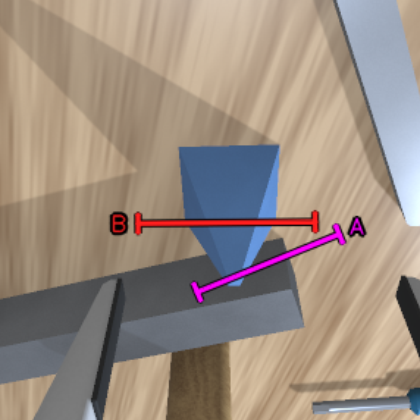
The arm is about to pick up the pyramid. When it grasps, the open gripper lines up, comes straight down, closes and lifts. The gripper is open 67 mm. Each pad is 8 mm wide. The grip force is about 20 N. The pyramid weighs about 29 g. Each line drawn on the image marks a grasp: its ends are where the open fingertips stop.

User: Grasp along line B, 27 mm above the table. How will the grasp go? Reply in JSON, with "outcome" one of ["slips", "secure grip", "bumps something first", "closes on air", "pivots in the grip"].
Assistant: {"outcome": "secure grip"}
